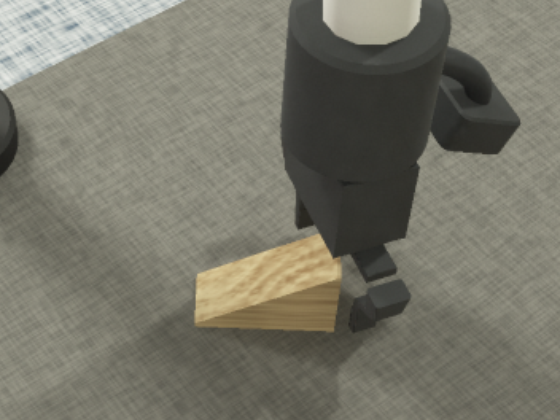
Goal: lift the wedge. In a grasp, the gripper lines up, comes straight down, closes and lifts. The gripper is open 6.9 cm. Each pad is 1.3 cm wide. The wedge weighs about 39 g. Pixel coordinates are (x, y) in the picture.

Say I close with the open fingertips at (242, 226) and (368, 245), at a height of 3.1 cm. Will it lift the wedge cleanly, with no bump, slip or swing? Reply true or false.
false
